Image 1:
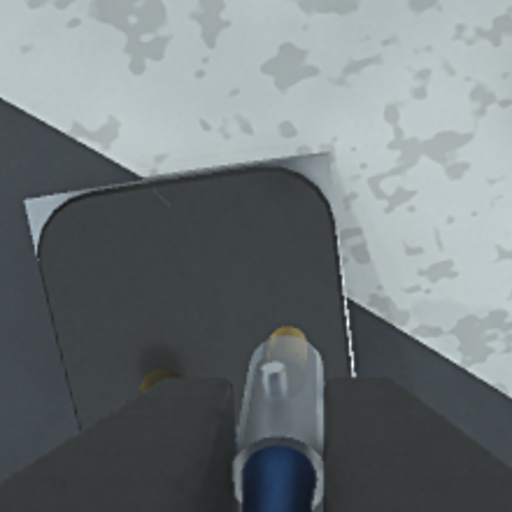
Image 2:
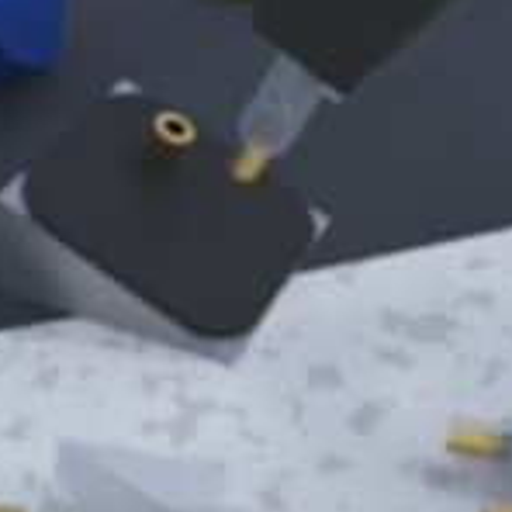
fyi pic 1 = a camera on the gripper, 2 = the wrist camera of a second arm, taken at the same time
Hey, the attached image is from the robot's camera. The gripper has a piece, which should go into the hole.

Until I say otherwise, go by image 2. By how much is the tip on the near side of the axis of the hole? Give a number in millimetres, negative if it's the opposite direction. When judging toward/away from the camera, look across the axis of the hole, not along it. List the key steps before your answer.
Image 2: tip at (242, 169), hole at (175, 127)
Image 1: tip at (288, 343), hole at (156, 414)
Let g be the gap along the axis, d the offset away from image 2's camera, and s the offset to the right in image 2
s ≈ 14.2 mm
In image 2 it looks -1.0 mm out along the axis: 0.77 g + 0.64 d - 0.03 s = -1.0
In image 1 it looks 13.8 mm across the axis (right is positive): -0.84 d - 0.54 s = 13.8
Solving: g = 20.5 mm, d = -25.6 mm
Answer: 25.6
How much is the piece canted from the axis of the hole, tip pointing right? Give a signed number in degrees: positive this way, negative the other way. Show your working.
Tip at (242, 169)
20 mm back along its center line: (294, 85)
If it were straight, that would be at (291, 85)
The difference has a component of 2.3 px right
At about 6.37 px/mm, that's 2.3 / 6.37 = 0.4 mm
Its tail end leans asin(0.4 / 20) = 1° that way, so its tip points left
Answer: -1
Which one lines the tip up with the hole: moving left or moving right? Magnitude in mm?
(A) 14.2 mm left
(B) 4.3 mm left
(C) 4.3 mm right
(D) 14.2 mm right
A
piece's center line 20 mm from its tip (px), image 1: (283, 414)
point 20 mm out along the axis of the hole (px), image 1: (139, 480)
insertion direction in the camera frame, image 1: [-0.03, -0.47, 0.88]
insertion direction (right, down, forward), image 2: [-0.39, 0.69, 0.61]
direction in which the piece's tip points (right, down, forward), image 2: [-0.41, 0.70, 0.59]
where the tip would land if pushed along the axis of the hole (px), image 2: (197, 245)
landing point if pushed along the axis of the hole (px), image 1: (288, 288)
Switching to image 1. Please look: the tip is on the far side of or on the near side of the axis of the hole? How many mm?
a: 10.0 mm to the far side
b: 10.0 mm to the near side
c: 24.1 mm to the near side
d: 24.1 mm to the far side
c
